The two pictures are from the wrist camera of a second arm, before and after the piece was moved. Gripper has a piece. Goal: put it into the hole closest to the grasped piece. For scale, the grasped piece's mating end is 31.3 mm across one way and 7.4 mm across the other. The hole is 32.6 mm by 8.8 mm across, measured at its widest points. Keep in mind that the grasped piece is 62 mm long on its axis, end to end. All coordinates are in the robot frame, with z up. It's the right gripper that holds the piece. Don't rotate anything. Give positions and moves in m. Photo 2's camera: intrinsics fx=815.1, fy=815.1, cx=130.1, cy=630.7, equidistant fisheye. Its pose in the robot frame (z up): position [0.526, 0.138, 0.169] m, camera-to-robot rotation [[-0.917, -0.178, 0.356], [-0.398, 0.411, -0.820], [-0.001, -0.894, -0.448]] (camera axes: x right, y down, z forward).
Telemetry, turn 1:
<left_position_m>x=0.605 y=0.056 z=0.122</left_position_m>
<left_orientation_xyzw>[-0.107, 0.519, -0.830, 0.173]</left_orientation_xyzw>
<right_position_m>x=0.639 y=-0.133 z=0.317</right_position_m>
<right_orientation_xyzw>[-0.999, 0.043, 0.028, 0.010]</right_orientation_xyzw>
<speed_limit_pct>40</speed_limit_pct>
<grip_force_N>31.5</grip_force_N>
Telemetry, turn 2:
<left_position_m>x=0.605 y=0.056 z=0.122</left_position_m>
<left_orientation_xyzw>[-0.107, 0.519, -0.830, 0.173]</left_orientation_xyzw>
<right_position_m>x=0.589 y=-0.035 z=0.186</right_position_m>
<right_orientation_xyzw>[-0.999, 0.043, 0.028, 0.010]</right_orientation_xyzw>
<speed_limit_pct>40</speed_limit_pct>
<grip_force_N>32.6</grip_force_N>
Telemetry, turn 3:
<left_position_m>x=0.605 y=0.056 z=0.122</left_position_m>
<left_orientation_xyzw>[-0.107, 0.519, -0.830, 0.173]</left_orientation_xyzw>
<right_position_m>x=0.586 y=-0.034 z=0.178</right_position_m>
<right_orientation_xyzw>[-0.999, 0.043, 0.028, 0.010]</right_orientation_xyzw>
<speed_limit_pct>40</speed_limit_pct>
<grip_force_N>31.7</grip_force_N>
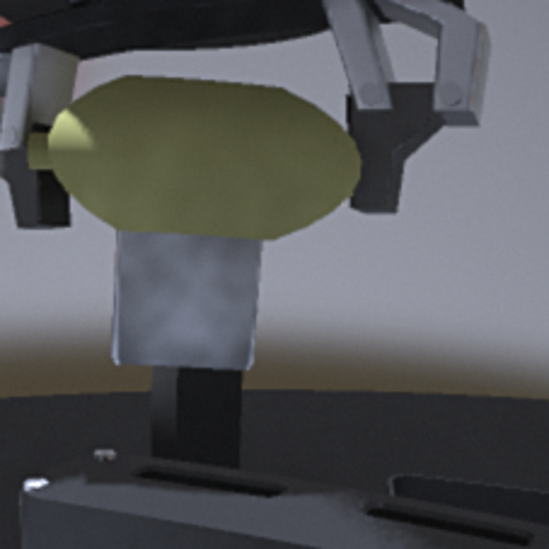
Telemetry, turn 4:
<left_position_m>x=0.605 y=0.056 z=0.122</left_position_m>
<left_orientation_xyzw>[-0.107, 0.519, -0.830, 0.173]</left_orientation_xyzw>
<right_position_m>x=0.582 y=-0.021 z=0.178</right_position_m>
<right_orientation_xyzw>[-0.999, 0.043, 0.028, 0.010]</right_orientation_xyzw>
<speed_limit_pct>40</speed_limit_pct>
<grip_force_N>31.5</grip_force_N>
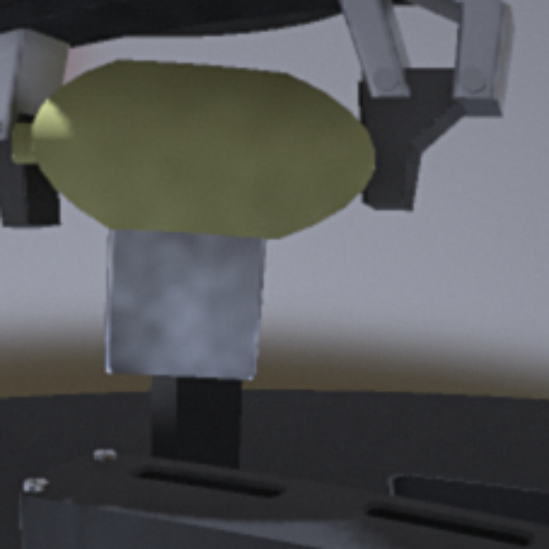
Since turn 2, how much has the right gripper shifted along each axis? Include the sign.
x=-0.007 y=0.014 z=-0.008
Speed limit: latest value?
40%
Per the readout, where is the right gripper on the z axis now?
0.178
